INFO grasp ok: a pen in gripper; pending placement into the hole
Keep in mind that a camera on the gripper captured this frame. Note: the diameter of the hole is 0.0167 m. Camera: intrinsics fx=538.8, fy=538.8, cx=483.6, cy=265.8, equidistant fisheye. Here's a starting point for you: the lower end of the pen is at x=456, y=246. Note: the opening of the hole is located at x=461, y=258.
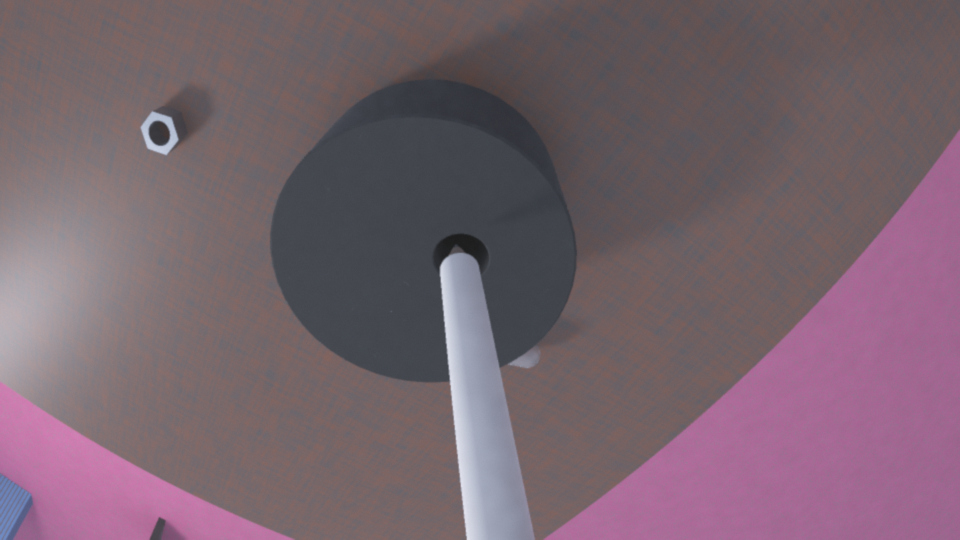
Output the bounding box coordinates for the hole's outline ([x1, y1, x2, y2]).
[433, 234, 489, 282]
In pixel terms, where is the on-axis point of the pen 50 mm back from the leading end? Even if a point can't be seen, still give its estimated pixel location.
x=473, y=363
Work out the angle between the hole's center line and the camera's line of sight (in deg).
30°
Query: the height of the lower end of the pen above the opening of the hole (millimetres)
5.5 mm
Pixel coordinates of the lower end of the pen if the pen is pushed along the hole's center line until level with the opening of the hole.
x=457, y=237
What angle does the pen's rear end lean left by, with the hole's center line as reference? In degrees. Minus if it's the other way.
-7
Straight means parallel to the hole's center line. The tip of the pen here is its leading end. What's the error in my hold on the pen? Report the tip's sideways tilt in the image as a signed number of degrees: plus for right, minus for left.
-7°
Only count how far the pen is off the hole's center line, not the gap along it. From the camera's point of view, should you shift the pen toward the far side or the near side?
The far side
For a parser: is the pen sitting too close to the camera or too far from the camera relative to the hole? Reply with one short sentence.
It is too close to the camera.
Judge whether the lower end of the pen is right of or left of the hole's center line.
Left
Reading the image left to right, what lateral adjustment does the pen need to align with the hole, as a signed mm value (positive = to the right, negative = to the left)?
+1.8 mm
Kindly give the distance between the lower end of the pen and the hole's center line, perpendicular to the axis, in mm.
7.4 mm
